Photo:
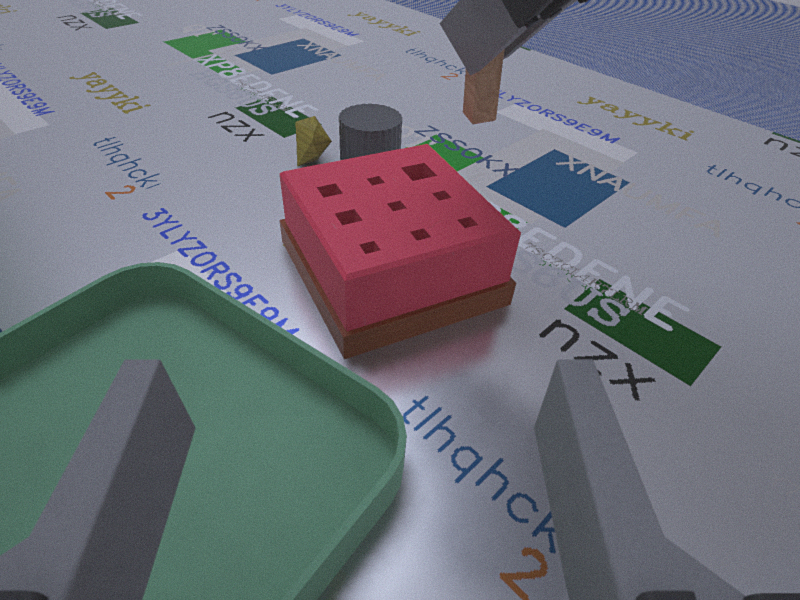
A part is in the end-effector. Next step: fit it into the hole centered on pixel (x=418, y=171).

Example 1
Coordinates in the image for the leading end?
[479, 117]
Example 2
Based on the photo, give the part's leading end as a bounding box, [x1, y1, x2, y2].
[464, 111, 493, 124]
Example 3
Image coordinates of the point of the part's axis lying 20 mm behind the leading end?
[483, 74]
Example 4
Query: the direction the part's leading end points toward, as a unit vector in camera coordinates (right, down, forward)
[0.02, 0.69, 0.72]
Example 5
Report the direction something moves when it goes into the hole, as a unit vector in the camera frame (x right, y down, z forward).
[-0.04, 0.72, 0.69]
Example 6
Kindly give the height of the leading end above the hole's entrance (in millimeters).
24.9 mm
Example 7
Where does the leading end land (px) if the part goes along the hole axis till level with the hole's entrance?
[471, 166]
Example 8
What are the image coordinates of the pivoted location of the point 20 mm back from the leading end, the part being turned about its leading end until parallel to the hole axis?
[485, 73]
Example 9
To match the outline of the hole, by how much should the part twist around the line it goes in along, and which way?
Anticlockwise, 10°.
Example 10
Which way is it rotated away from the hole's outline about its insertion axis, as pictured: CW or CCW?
CW
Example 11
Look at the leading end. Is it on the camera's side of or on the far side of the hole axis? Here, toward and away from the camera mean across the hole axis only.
far side
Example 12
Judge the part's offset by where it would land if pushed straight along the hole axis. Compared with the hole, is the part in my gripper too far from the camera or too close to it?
It's too far from the camera.
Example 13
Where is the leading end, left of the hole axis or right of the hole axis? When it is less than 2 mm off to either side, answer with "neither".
right
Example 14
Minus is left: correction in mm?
-25.2 mm
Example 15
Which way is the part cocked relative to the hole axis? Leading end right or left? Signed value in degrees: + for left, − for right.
-3
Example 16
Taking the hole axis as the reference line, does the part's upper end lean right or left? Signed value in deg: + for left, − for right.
3
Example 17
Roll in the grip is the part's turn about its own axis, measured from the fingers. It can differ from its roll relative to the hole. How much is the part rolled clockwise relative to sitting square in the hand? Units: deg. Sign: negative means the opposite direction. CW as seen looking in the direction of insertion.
32
